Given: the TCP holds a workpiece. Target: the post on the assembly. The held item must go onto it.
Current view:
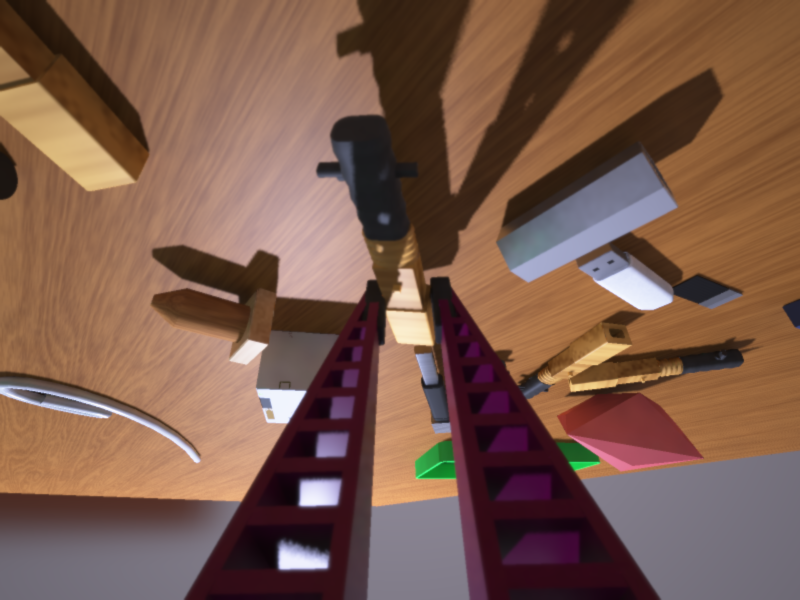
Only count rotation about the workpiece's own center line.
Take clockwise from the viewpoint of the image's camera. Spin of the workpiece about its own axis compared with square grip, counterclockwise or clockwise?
Clockwise
